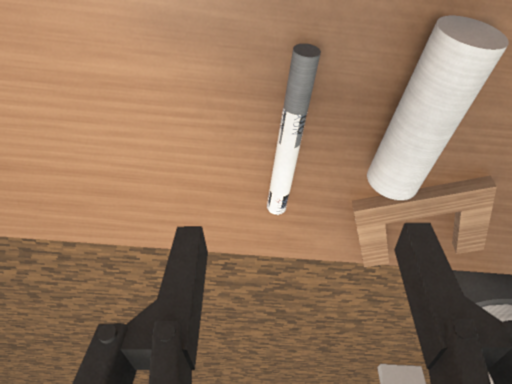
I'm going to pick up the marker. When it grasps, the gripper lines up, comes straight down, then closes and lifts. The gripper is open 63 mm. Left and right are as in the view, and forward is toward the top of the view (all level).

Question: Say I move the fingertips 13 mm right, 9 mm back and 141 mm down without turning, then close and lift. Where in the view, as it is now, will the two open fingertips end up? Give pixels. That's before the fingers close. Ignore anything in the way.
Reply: (251, 52) and (359, 49)

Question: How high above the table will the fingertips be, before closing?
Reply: 7 mm

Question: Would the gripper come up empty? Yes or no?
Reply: No

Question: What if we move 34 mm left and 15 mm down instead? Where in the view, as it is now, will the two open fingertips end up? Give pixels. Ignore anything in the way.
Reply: (113, 204) and (291, 201)

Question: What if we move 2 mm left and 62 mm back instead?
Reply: (212, 322) and (356, 321)
